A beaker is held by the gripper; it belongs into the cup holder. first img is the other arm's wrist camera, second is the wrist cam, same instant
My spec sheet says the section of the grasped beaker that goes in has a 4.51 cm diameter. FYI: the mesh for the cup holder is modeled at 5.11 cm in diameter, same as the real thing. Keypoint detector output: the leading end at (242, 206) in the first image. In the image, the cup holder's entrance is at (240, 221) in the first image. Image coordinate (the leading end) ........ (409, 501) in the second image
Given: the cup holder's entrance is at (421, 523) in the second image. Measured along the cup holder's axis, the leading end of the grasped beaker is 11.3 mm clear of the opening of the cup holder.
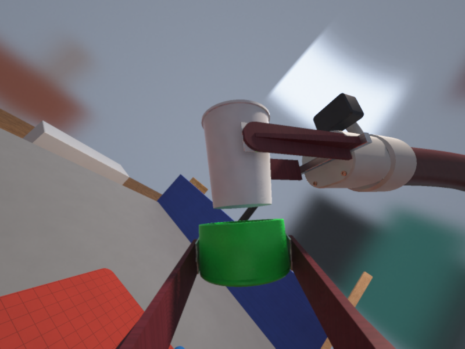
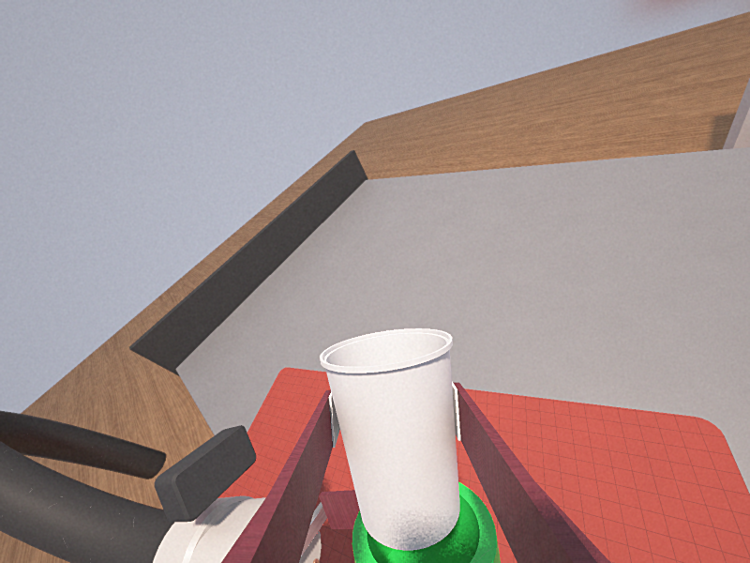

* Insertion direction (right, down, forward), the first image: [0.07, 0.97, -0.24]

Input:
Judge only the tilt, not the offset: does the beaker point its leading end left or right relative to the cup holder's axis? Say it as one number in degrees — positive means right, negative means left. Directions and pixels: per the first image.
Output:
0
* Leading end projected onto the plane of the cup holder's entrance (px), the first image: (243, 221)
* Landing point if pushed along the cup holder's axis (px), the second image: (413, 525)
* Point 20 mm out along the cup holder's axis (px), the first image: (238, 196)

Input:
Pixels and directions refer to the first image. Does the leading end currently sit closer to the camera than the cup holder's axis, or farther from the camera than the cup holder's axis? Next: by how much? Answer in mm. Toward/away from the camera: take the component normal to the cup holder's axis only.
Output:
Closer, 3 mm

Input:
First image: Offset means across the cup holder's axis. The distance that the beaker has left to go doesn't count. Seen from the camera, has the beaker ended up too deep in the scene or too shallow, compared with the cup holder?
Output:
Too shallow
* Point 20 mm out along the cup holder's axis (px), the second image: (414, 481)
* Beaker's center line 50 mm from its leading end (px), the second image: (393, 395)

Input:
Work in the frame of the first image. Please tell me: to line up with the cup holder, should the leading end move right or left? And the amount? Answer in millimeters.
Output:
Left, 2 mm

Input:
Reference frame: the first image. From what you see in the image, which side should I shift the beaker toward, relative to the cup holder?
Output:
The left
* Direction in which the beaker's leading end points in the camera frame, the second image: [0.15, 0.99, 0.02]
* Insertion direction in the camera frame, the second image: [0.15, 0.99, 0.02]

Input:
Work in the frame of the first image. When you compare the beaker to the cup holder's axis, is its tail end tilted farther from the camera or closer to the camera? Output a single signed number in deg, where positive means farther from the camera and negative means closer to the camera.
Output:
0
